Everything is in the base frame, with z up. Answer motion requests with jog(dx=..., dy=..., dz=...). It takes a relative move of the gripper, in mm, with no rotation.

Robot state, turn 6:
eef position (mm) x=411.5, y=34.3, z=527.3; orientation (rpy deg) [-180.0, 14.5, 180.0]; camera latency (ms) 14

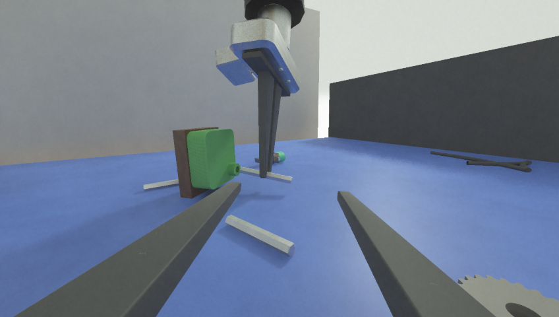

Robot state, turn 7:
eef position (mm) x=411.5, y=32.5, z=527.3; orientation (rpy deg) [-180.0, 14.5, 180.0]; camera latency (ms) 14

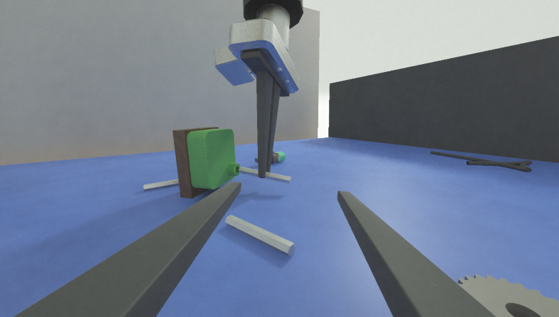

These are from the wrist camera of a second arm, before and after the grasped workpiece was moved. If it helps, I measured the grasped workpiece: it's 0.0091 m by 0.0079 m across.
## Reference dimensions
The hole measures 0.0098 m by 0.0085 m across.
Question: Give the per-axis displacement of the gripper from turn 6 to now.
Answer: x=0.0, y=-1.8, z=0.0
